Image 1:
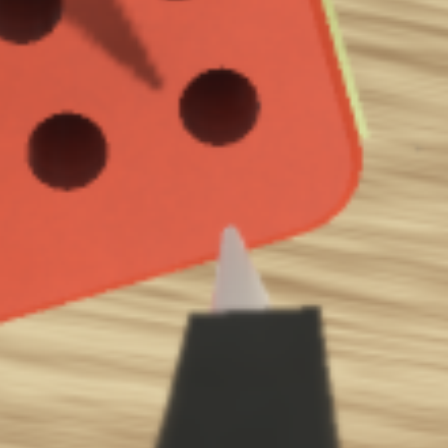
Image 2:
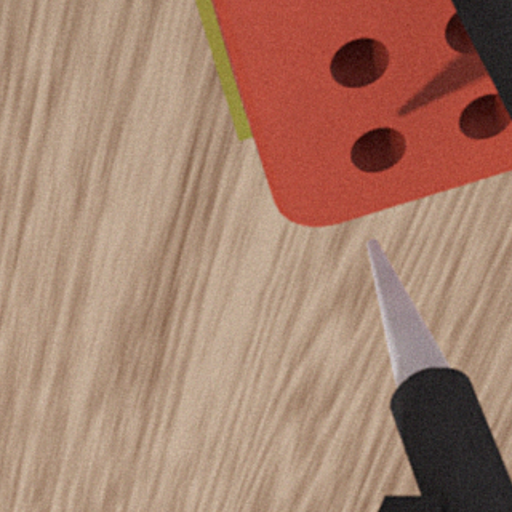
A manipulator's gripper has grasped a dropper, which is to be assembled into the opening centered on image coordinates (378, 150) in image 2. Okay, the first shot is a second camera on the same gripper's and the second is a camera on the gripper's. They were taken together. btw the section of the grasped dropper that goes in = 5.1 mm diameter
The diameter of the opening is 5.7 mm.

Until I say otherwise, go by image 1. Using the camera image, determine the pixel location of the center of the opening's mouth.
[219, 107]
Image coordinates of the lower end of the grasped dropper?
[230, 234]
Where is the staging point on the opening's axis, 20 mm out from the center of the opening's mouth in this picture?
[238, 217]
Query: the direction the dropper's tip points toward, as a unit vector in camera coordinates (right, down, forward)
[-0.08, -0.15, 0.99]
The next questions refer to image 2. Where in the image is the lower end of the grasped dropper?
[372, 242]
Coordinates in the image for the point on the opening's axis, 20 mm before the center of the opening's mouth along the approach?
[436, 292]
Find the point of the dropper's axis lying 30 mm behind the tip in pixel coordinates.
[469, 497]
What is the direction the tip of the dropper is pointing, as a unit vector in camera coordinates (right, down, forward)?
[-0.23, -0.70, 0.67]
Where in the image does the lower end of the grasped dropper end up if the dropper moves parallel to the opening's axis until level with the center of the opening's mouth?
[338, 153]
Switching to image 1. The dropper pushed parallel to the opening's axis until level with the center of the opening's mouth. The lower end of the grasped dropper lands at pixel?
[219, 162]
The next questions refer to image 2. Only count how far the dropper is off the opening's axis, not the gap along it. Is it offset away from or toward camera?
Toward
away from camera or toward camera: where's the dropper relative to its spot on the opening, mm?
toward camera, 1.5 mm
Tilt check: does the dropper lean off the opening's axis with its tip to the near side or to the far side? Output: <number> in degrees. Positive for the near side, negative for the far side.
-0.4
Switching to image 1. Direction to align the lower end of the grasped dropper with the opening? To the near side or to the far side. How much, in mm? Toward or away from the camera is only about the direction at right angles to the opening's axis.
Near side, 4.0 mm
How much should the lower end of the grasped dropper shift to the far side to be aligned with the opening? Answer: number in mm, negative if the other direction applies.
-4.0
